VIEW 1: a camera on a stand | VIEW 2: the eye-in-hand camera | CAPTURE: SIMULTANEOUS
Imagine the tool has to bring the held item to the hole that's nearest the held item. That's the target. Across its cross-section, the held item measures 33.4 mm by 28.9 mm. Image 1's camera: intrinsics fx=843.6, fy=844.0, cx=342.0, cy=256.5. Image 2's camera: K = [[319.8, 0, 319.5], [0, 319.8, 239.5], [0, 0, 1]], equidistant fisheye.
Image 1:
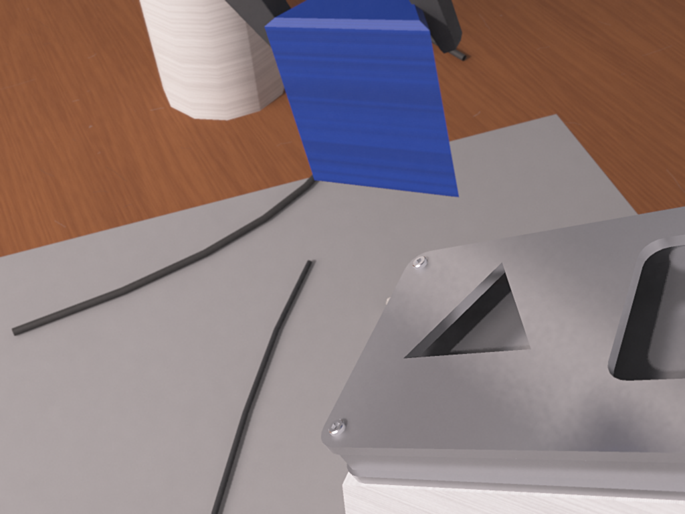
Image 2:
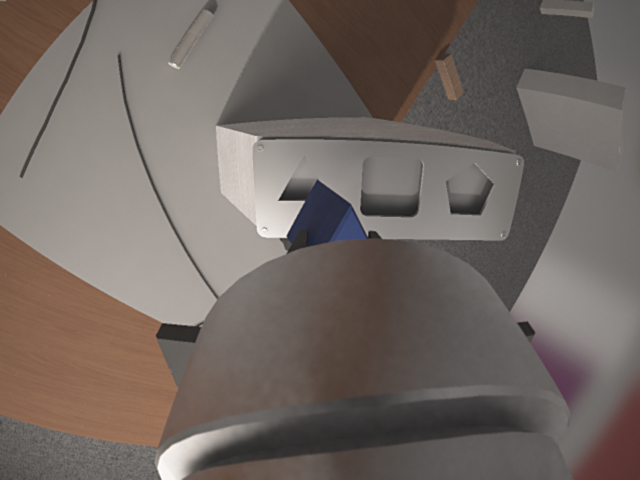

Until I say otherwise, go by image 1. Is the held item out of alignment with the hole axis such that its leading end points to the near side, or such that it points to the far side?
far side

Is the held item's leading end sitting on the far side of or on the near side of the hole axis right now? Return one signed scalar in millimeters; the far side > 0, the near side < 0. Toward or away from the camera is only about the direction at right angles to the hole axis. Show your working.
Image 1: leading end at (401, 163), hole at (477, 321)
Image 2: leading end at (315, 213), hole at (304, 186)
Let g be the gap along the axis, d the offset away from image 1's camera, and s the offset to the right in image 1
s ≈ 6.0 mm
In image 1 it looks 37.1 mm out along the axis: 0.81 g + 0.59 d - 0.01 s = 37.1
In image 2 it looks 13.5 mm out along the axis: 0.29 g - 0.61 d - 0.74 s = 13.5
Solving: g = 50.0 mm, d = -5.6 mm
So: -5.6

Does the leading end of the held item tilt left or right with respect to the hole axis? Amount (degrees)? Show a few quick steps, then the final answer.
Leading end at (401, 163)
30 mm back along its center line: (373, 42)
If it were straight, that would be at (326, 50)
The difference has a component of 42.0 px right
At about 5.13 px/mm, that's 42.0 / 5.13 = 8.2 mm
Its rear end leans asin(8.2 / 30) = 16° that way, so its leading end points left
So: left, 16 degrees
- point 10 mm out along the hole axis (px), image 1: (458, 294)
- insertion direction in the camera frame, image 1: [0.54, 0.71, 0.46]
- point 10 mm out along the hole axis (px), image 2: (303, 190)
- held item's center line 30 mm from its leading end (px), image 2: (339, 237)
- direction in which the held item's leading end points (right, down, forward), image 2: [-0.37, -0.42, 0.83]
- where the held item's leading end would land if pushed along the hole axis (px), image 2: (316, 186)
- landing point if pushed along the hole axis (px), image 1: (505, 319)
